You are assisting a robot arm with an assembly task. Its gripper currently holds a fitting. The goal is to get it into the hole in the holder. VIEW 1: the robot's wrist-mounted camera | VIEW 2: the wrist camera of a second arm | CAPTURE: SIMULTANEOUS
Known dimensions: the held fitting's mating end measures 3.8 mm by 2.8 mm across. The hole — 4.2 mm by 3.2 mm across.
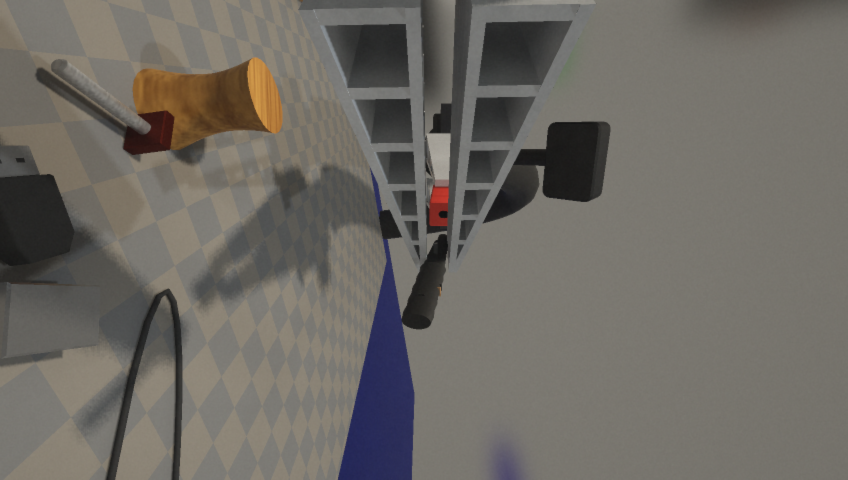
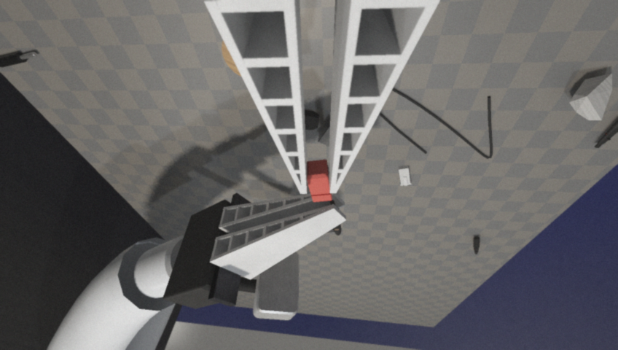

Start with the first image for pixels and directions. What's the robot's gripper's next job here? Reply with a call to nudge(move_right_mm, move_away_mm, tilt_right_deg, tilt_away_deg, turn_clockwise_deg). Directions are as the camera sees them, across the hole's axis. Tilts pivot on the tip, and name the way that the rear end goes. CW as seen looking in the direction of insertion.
nudge(-0.7, -4.7, 6, -1, 2)
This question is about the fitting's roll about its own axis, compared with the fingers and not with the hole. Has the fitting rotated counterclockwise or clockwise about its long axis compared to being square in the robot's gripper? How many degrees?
Unclear from this view: probably between 4 degrees clockwise and 24 degrees counterclockwise. I'd look again from closer, or from another side.
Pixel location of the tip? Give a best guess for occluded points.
(443, 237)
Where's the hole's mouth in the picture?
(443, 214)
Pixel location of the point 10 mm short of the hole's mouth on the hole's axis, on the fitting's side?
(442, 224)
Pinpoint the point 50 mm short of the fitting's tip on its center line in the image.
(417, 317)
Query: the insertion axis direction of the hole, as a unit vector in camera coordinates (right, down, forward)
[0.09, -0.45, 0.89]
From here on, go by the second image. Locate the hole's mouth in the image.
(322, 192)
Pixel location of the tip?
(332, 202)
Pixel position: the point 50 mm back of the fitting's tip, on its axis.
(337, 229)
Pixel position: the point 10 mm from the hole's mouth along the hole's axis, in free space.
(324, 201)
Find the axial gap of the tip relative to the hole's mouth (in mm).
11.5 mm
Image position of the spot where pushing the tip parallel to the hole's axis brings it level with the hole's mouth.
(330, 192)
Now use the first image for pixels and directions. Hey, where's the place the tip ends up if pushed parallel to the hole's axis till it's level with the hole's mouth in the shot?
(444, 224)
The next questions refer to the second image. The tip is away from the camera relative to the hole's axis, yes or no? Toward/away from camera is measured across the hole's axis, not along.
No
